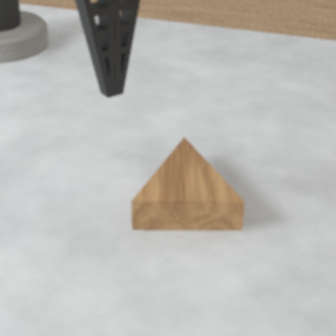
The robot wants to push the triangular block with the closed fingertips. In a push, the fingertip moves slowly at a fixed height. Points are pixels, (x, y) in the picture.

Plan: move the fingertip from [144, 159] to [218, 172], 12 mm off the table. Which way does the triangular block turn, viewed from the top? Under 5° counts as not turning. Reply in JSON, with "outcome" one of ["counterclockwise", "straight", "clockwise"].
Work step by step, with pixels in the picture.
In the picture, it goes mostly right.
The center of mass is at [186, 191].
The push's line passes above the center of mass.
Pushing right, above the center of mass, turns it clockwise.
Answer: {"outcome": "clockwise"}
